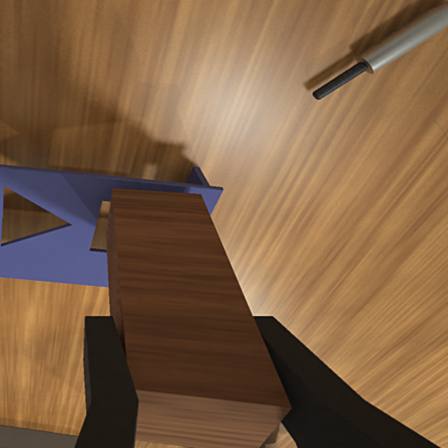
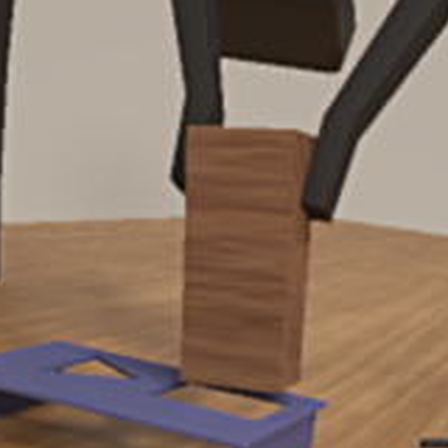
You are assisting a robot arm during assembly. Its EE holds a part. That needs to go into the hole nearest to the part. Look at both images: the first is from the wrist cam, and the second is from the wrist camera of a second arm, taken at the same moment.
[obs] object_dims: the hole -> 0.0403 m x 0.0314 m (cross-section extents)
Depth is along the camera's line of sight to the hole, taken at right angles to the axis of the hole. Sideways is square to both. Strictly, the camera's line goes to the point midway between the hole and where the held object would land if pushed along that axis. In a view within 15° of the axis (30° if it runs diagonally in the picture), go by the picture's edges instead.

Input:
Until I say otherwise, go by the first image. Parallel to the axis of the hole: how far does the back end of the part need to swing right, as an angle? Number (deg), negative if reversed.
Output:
4
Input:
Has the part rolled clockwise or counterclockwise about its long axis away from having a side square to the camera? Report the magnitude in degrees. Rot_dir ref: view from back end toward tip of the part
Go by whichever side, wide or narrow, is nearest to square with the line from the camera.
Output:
18° clockwise
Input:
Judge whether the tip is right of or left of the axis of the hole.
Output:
Right
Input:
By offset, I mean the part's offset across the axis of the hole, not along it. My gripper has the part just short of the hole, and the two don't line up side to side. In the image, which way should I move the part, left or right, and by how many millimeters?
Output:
Left, 7 mm
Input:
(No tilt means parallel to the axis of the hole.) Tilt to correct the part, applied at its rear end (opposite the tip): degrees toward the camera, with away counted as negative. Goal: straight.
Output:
-3°
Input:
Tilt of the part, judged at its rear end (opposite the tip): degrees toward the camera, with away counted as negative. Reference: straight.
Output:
3°
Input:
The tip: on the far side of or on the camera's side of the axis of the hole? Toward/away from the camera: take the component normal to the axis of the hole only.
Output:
Camera's side
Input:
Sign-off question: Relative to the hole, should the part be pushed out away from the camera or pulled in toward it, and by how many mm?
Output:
Out away from the camera, 11 mm
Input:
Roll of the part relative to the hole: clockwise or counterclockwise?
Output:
Counterclockwise
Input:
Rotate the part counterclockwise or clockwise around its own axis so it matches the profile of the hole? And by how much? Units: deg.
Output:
6° clockwise
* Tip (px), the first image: x=150, y=216
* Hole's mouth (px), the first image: x=139, y=231
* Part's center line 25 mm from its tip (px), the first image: x=159, y=258
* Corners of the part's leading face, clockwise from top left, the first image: x=112, y=188, x=201, y=193, x=186, y=241, x=105, y=235
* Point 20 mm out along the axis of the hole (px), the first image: x=147, y=265
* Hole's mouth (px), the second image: x=221, y=398
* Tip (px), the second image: x=241, y=381
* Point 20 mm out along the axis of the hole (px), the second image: x=227, y=339
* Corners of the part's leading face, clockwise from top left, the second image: x=180, y=382, x=207, y=371, x=300, y=381, x=278, y=393
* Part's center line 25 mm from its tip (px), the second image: x=245, y=308
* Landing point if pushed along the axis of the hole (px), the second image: x=240, y=392
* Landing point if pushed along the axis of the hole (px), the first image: x=148, y=210
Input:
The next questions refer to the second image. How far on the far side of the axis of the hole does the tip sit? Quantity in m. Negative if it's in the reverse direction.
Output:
0.012
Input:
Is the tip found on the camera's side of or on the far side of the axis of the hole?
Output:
Far side
